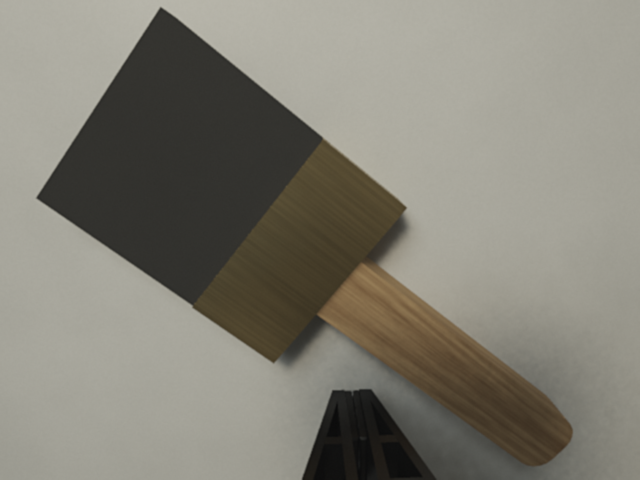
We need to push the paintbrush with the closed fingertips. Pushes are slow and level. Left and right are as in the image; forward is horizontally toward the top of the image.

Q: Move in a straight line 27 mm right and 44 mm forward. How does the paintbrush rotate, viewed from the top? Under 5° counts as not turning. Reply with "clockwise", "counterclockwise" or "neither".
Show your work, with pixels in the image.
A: The push goes from (351, 411) to (457, 263).
In the image, it goes mostly up.
The center of mass is at (308, 259).
The push's line passes right of the center of mass.
Pushing up, right of the center of mass, turns it counterclockwise.
Answer: counterclockwise

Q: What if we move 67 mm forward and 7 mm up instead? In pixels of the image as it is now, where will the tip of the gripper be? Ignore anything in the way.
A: (359, 178)

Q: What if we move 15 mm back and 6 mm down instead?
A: (349, 441)
